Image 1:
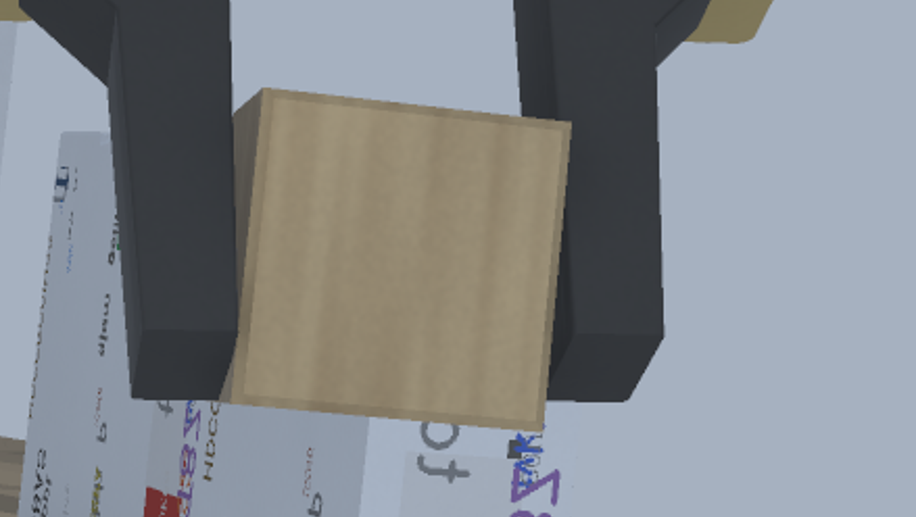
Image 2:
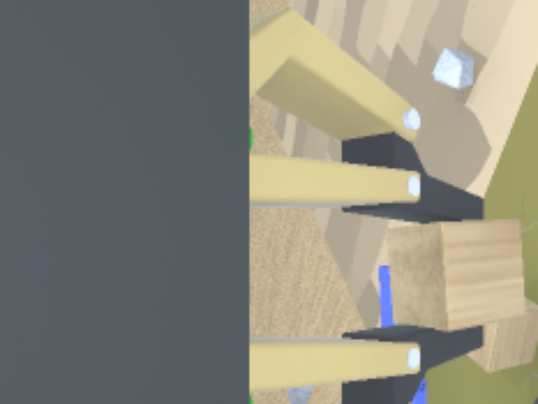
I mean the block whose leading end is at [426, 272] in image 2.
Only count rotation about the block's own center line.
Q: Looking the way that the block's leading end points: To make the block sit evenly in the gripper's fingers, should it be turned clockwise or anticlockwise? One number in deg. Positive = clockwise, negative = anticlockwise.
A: +5
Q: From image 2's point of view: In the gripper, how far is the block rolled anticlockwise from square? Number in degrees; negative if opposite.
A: +5
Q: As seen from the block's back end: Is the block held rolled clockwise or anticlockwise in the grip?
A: Anticlockwise
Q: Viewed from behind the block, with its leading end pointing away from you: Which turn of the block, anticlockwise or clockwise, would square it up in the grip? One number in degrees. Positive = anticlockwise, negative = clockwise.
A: -5
